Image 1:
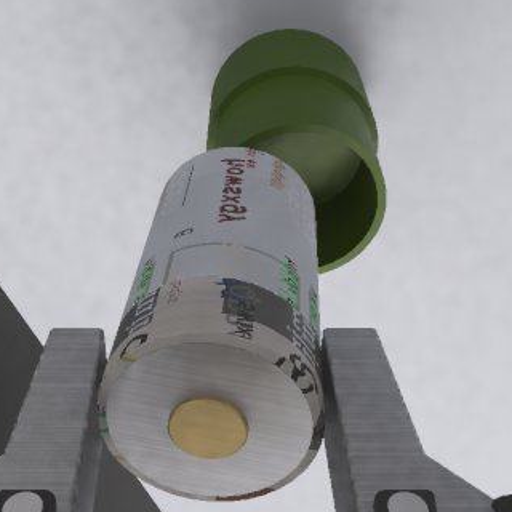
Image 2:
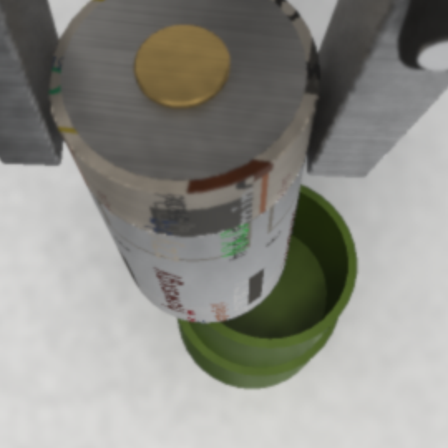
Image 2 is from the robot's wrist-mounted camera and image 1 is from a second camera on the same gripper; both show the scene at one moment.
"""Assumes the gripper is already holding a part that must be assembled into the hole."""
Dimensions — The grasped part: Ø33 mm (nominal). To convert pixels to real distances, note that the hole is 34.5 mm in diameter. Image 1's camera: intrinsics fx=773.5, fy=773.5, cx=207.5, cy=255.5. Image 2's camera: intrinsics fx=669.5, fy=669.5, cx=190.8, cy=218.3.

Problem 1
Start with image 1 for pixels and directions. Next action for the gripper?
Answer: Swing the part's back end 3° to the right, pivoting on its tip. Move the part 13.1 mm to the right and 1.6 mm away from the viewer. Then guide it straight in.
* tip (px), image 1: (236, 218)
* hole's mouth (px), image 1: (297, 205)
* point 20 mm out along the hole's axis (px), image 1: (302, 256)
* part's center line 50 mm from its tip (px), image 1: (215, 374)
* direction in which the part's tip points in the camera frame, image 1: [0.10, -0.53, 0.85]
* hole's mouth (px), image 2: (267, 258)
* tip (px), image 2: (205, 243)
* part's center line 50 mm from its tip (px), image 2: (188, 116)
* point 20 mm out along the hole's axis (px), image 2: (277, 226)
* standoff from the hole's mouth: 7.2 mm
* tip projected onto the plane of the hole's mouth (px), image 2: (205, 254)
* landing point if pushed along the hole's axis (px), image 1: (236, 201)
